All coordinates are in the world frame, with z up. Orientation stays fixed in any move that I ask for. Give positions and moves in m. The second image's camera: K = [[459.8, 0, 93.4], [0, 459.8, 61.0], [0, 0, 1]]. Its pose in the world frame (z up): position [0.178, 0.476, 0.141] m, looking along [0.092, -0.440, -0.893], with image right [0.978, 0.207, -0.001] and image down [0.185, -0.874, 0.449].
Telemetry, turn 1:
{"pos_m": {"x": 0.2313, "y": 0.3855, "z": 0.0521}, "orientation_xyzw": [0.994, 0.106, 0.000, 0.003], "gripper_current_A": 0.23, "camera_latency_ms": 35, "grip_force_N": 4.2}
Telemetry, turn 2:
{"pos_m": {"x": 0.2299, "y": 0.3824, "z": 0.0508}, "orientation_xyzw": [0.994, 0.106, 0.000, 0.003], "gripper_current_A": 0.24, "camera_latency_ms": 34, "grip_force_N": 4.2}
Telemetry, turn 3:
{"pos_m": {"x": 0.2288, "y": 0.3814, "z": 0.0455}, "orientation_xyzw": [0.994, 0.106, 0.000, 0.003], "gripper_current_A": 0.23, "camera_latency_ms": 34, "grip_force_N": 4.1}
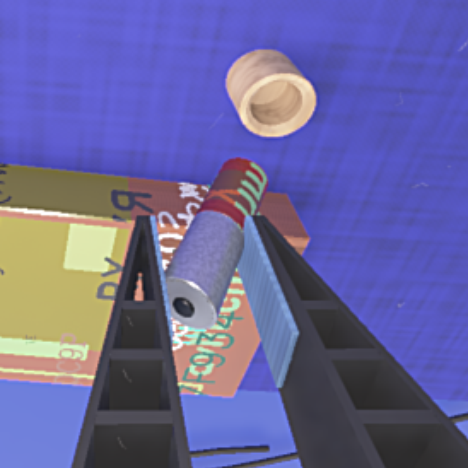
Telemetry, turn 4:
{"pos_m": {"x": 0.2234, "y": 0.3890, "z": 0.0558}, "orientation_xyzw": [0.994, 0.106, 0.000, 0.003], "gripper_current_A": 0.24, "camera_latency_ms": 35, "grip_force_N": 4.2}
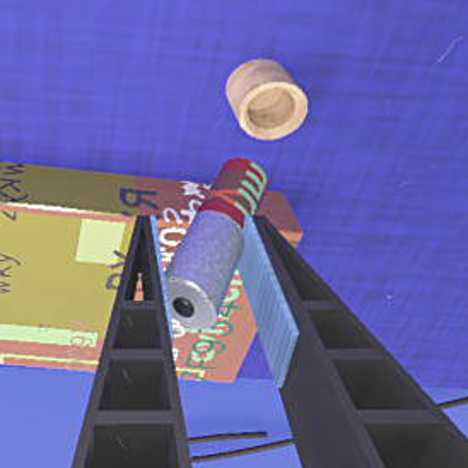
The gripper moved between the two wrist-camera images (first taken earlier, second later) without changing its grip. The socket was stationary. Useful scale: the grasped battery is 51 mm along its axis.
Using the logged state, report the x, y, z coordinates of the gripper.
{"x": 0.2234, "y": 0.3890, "z": 0.0558}
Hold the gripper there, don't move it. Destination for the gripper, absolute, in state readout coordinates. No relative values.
{"x": 0.2234, "y": 0.3890, "z": 0.0558}
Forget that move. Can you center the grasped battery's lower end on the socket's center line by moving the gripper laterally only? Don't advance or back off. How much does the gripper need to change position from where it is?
{"x": 0.0086, "y": 0.0160, "z": 0.0000}
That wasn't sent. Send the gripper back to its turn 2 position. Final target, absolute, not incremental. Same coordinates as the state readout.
{"x": 0.2299, "y": 0.3824, "z": 0.0508}
